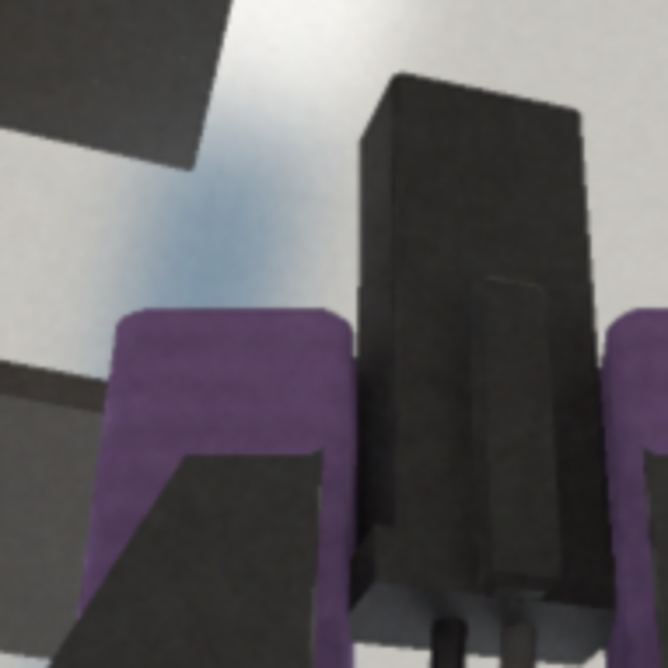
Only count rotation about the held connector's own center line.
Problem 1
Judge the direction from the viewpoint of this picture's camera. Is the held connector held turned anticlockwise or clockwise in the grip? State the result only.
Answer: Clockwise
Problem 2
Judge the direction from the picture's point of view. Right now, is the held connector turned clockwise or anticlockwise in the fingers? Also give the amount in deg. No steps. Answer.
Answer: 19° clockwise
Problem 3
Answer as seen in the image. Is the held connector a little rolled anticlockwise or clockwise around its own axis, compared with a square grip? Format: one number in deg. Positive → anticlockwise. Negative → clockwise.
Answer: -19
